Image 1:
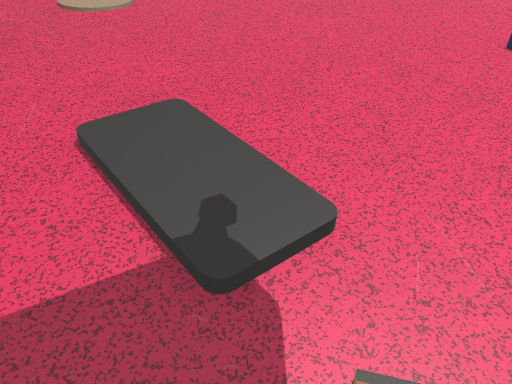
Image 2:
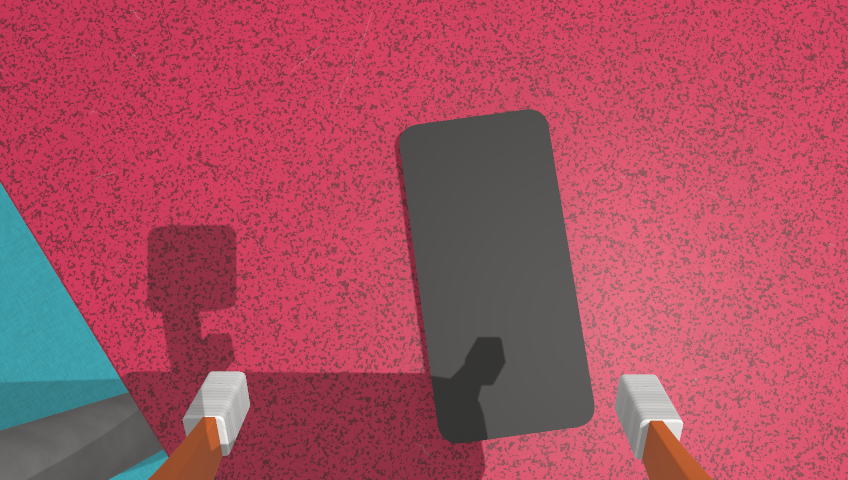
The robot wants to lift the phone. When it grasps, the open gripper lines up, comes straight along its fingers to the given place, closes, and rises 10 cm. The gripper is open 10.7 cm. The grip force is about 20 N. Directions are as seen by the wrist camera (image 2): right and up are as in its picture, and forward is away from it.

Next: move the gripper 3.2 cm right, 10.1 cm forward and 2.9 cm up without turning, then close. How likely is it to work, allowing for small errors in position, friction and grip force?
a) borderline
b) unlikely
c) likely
a

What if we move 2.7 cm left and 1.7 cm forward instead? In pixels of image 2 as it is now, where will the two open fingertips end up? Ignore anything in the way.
(180, 376) and (514, 378)
